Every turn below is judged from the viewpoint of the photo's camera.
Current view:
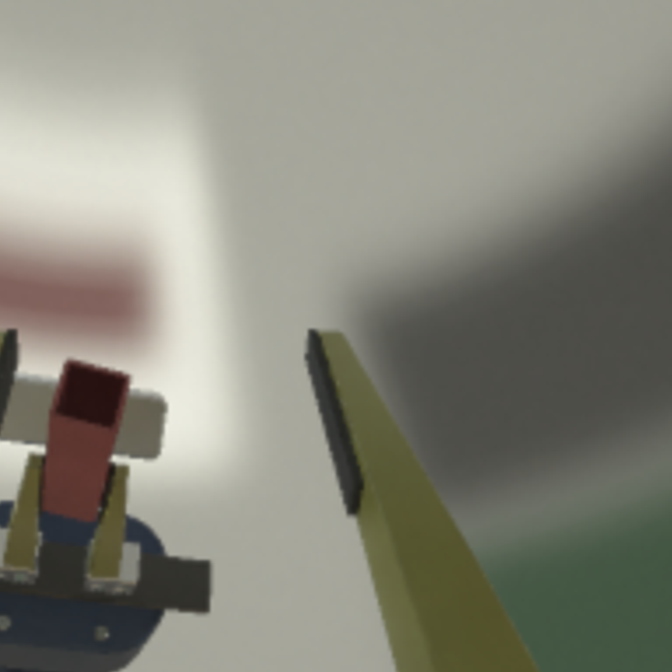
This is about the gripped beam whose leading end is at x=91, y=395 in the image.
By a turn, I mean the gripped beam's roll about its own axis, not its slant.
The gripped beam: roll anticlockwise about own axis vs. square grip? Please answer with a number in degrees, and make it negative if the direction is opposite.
-8

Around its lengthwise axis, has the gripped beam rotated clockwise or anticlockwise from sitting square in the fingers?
clockwise
